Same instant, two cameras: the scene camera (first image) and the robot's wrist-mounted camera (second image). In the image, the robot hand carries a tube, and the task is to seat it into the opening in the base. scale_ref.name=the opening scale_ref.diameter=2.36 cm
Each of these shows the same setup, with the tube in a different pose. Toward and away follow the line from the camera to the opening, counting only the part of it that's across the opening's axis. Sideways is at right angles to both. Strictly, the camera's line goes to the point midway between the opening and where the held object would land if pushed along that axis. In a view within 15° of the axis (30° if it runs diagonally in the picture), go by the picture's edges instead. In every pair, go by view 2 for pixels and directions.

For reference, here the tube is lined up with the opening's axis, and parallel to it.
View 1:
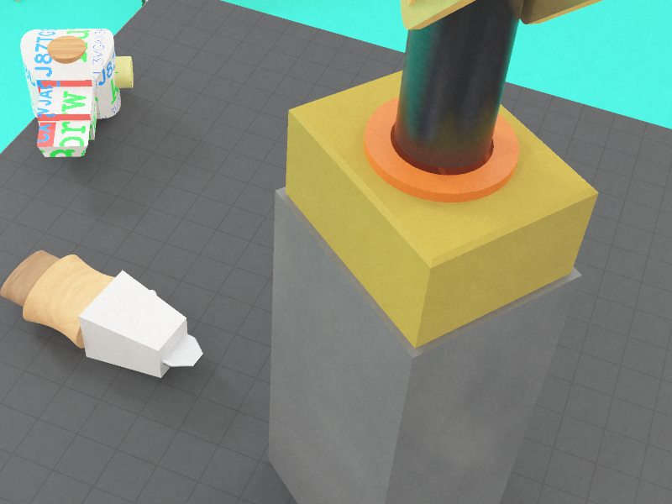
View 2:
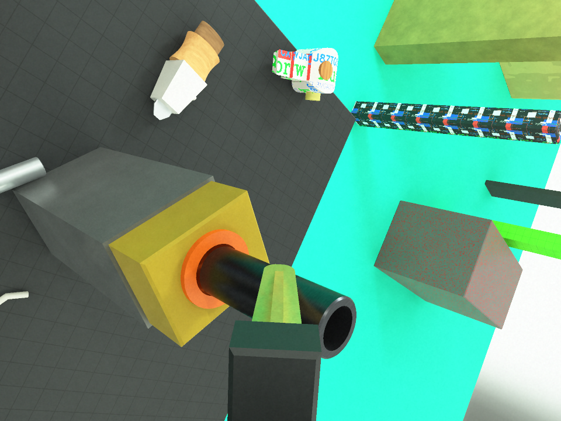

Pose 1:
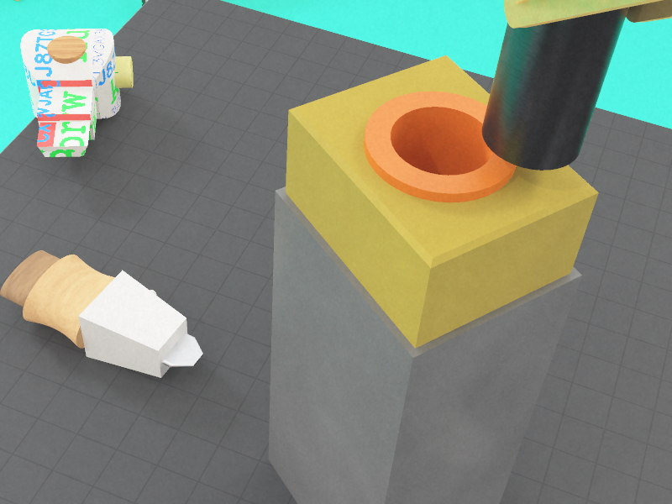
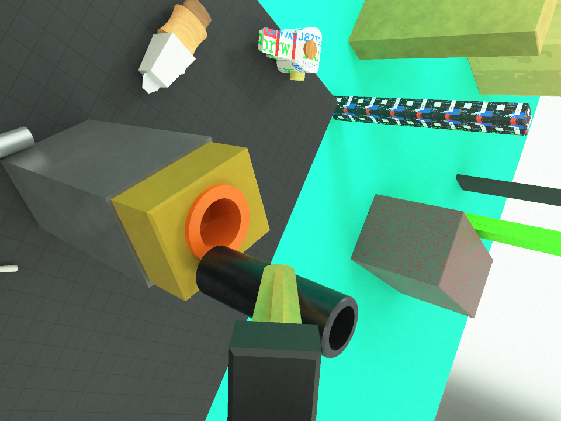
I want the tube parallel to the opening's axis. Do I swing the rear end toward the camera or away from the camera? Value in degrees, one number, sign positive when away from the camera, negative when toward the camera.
-2

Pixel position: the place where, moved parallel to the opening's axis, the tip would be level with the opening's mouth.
(206, 265)

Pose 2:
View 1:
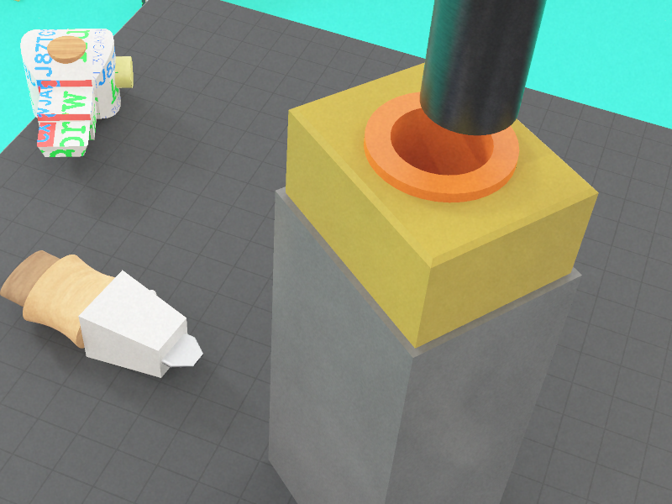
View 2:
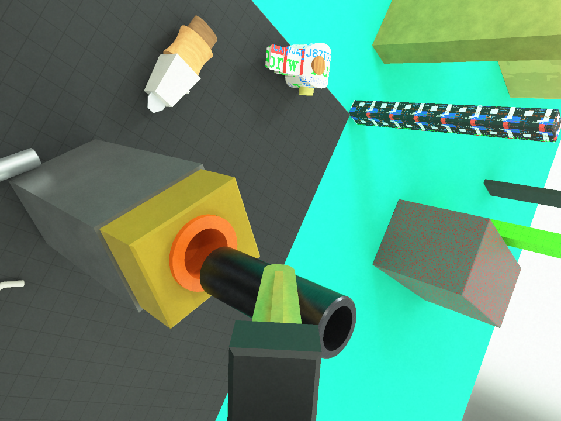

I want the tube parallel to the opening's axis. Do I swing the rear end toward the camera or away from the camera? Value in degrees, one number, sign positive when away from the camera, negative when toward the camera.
0

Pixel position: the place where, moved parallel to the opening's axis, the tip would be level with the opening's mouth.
(206, 263)

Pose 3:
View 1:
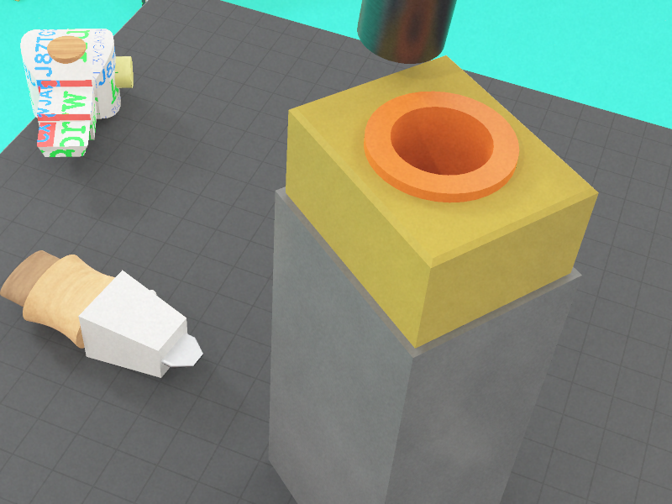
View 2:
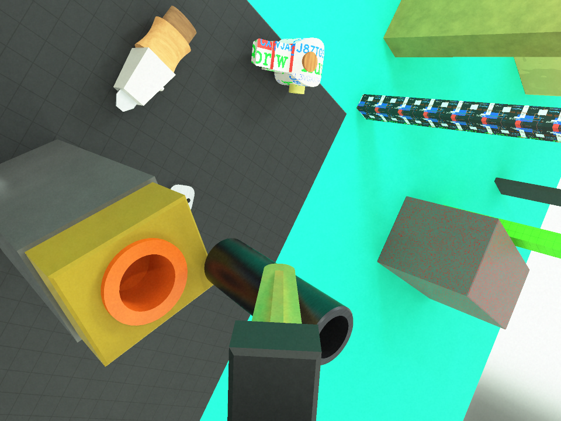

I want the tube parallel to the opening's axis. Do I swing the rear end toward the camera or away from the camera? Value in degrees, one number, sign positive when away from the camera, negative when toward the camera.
0

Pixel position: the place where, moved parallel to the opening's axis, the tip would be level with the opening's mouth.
(219, 258)

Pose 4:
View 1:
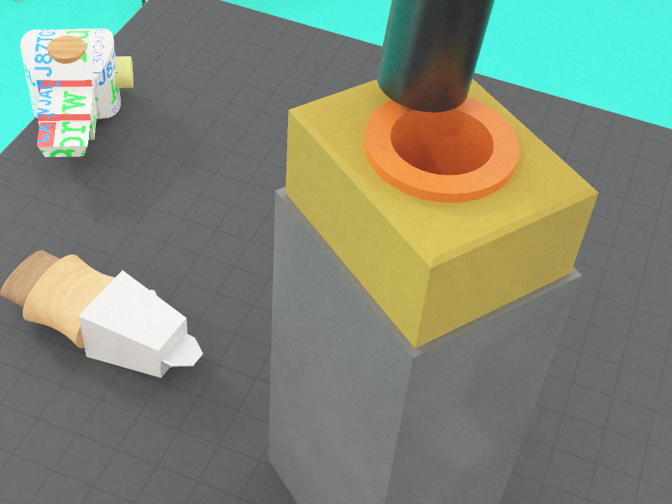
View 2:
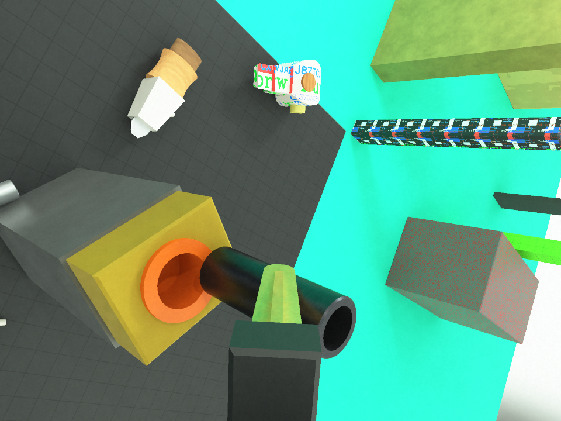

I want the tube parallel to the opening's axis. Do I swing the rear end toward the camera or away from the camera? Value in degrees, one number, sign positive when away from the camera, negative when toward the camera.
-3

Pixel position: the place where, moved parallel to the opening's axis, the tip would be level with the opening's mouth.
(216, 269)
